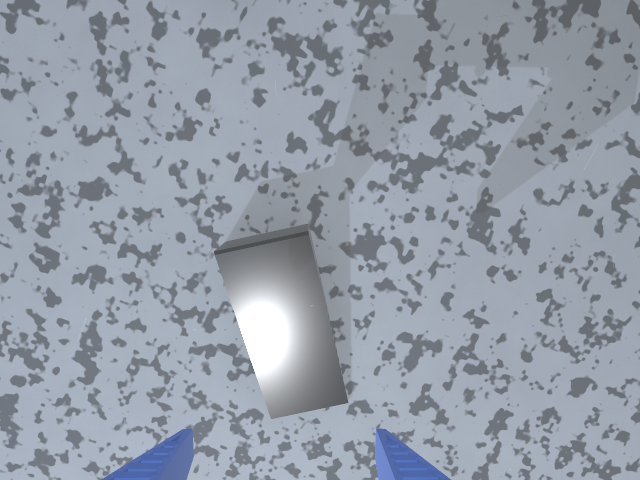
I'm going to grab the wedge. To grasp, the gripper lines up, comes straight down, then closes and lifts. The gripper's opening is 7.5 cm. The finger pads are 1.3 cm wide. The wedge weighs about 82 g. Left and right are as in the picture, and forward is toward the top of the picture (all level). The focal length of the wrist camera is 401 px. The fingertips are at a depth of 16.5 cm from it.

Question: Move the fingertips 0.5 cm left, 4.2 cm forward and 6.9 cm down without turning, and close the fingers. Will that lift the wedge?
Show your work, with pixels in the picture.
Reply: Open fingertips: (216, 293) and (349, 294)
Their height above the table: 1.1 cm
Way in: clear.
The fingers overlap it by 1.3 cm from their tips.
Width at the pads: 5.3 cm
Once gripped, the pads press on it about 10° from head-on.
Weight: about 82 g
Center of mass: (282, 305), 0.7 cm horizontally from the middle of where it's gripped
The pads can hold that.
Answer: Yes.
